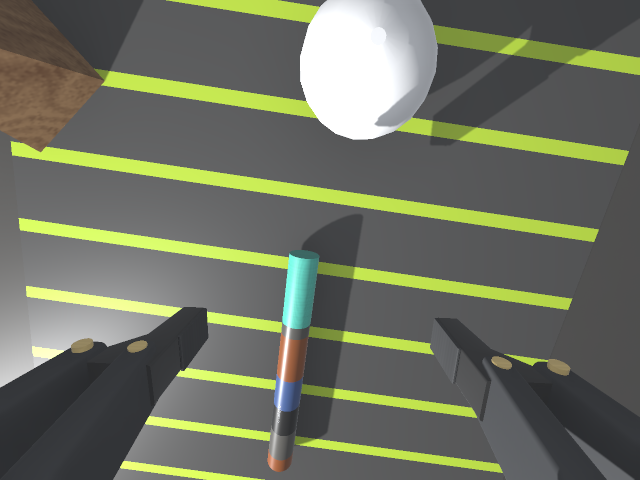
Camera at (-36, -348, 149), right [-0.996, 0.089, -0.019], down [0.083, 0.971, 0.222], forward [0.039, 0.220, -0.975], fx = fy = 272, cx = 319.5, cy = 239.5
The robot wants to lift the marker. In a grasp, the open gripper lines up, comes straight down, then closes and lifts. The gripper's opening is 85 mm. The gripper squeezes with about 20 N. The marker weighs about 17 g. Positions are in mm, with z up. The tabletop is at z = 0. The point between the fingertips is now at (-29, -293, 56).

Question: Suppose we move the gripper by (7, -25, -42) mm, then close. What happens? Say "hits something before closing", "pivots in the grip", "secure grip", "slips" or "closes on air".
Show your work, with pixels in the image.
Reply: Open fingertips: (219, 237) and (386, 244)
Their height above the table: 14 mm
Way in: clear.
Between the pads: nothing. They close 2 mm to the side of it.
Answer: closes on air

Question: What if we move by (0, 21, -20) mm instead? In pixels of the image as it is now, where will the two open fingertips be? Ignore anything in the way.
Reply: (234, 341) and (415, 349)

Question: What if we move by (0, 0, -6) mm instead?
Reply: (213, 316) and (426, 325)
